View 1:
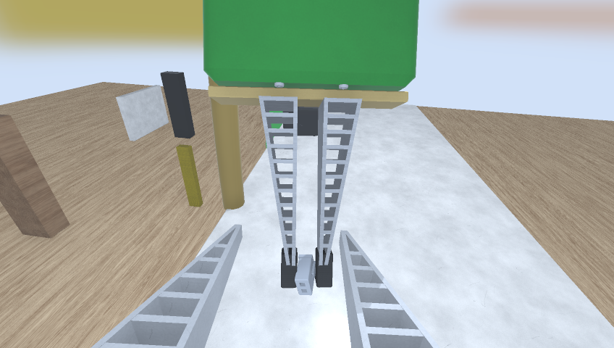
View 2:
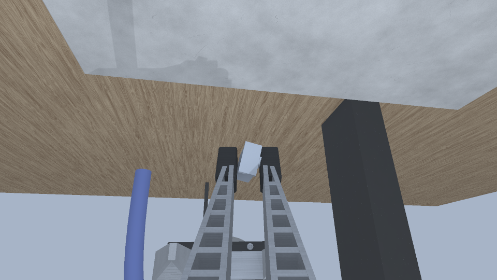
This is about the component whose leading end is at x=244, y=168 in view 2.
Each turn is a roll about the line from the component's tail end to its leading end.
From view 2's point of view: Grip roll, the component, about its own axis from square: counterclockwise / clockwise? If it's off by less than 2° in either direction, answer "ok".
Clockwise
